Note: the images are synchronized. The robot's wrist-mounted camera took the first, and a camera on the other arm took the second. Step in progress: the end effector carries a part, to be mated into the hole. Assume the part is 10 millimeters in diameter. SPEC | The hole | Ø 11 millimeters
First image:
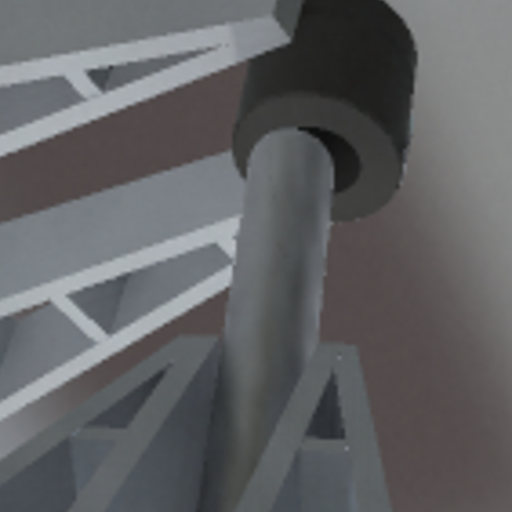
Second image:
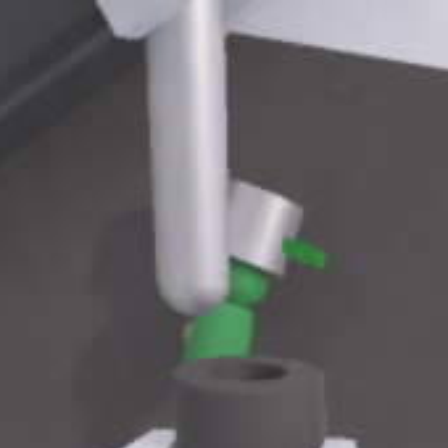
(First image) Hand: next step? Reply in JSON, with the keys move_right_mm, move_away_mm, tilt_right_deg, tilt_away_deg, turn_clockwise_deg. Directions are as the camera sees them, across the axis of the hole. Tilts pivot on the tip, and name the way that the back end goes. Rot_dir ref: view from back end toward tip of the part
{"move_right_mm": 3.0, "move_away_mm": 8.1, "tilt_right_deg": -2, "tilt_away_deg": 1, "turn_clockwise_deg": 0}
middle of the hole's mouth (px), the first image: (317,161)
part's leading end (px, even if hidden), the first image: (294,144)
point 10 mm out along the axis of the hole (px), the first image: (307,216)
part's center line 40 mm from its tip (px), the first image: (263,393)
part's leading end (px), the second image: (194,314)
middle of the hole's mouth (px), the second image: (248,371)
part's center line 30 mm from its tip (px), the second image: (186,85)
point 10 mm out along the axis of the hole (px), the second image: (246,300)
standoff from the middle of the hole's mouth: 7.0 mm
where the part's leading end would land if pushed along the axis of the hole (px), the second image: (197,363)
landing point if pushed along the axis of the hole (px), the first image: (302,106)
